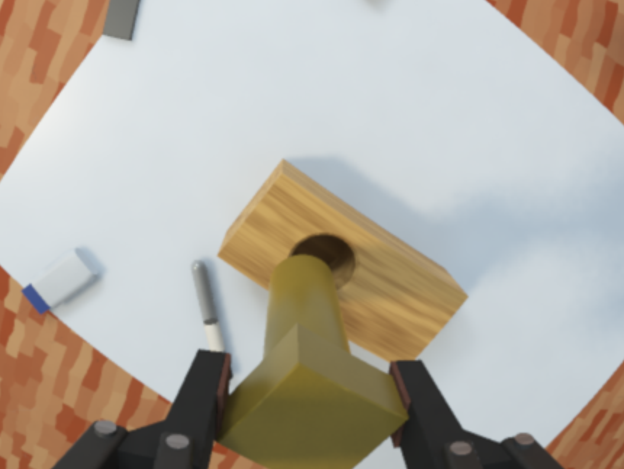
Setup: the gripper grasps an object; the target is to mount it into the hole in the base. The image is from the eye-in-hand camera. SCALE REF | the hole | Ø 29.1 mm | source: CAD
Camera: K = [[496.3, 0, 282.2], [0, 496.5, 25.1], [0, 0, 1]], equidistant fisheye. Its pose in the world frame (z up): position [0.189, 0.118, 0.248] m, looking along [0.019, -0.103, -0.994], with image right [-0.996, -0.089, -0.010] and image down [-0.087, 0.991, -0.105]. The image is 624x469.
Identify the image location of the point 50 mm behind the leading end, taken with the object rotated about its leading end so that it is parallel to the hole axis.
[305, 338]
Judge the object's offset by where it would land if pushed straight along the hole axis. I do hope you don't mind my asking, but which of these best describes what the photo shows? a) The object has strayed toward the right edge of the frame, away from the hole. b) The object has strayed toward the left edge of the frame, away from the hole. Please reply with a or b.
b
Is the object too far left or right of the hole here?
left
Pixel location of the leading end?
[301, 281]
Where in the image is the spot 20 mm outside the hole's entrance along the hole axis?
[326, 283]
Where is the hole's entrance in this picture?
[323, 266]
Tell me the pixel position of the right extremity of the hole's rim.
[355, 261]
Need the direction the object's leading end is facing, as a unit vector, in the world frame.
[0.00, 0.00, -1.00]
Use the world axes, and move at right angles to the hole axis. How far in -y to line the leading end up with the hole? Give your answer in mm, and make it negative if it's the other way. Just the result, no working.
5.5
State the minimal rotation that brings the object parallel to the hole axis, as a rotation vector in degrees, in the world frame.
[0, 0, 0]
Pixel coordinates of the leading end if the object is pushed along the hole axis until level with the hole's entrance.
[301, 275]
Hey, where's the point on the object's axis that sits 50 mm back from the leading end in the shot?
[305, 338]
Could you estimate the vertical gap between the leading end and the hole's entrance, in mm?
6.9 mm
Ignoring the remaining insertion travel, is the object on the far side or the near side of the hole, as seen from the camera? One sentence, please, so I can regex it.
It is on the far side.
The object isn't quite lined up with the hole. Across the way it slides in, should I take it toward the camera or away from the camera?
toward
